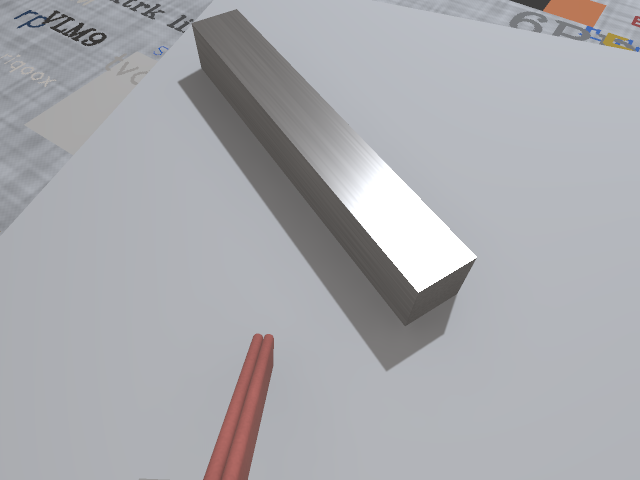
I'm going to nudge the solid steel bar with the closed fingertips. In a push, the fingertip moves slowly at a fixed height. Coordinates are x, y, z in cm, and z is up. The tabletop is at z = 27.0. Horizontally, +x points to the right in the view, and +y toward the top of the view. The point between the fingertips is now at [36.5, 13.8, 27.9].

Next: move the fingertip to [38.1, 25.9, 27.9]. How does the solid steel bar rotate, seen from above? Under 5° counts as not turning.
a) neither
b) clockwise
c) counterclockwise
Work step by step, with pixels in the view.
The push goes from [263, 351] to [312, 114].
In the view, it goes mostly up.
The center of mass is at [306, 140]. Projected to the push's height, it's at [306, 147].
The push's line passes through the center of mass.
Pushing up, through the center of mass, slides it with almost no turn.
Answer: a
